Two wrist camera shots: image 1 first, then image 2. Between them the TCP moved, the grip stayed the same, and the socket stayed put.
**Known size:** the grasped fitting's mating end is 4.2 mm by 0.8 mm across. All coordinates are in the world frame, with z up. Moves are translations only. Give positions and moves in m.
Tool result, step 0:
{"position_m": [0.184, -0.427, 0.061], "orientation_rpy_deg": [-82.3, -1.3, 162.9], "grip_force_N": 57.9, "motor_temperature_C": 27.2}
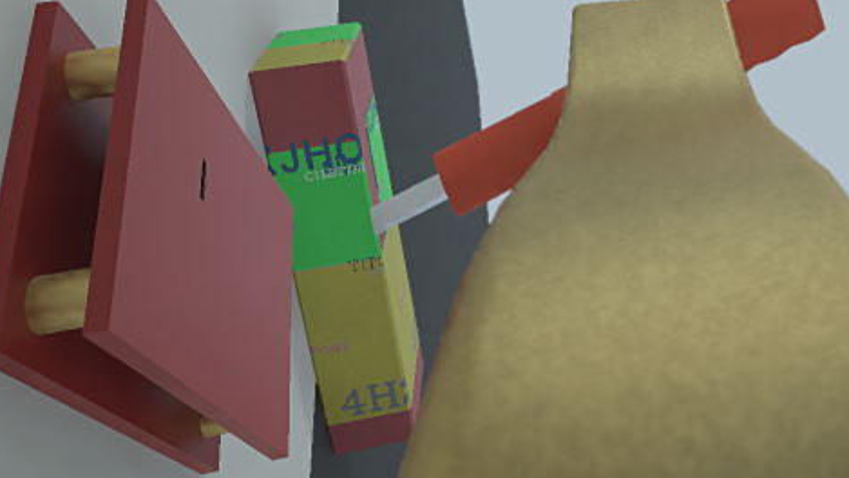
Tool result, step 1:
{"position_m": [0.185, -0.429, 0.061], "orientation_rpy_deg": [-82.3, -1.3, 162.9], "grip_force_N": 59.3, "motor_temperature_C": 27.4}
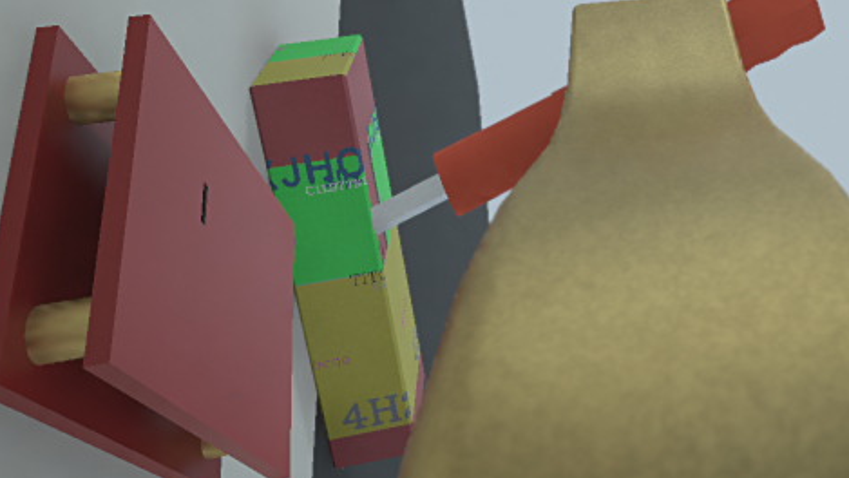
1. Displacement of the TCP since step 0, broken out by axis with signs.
[0.001, -0.002, 0.000]
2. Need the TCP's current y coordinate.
-0.429 m
